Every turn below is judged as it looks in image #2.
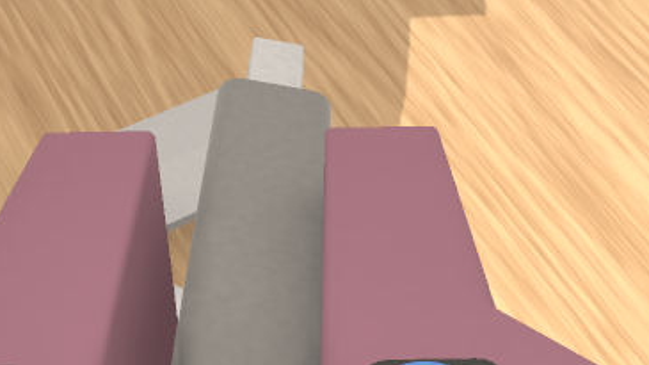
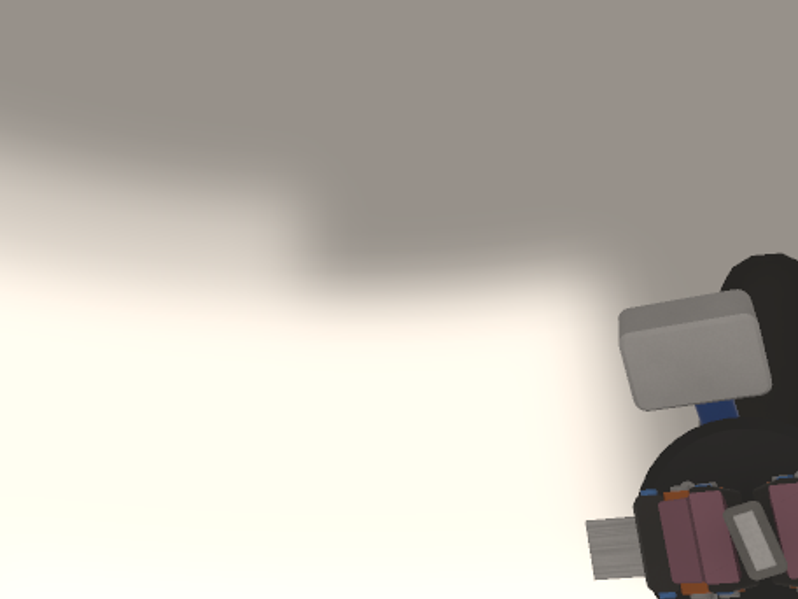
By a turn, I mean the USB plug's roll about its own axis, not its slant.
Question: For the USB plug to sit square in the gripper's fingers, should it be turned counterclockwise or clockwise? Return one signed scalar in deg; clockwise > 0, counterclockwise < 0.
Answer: 12

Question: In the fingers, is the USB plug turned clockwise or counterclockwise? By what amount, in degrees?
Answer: 12 degrees counterclockwise
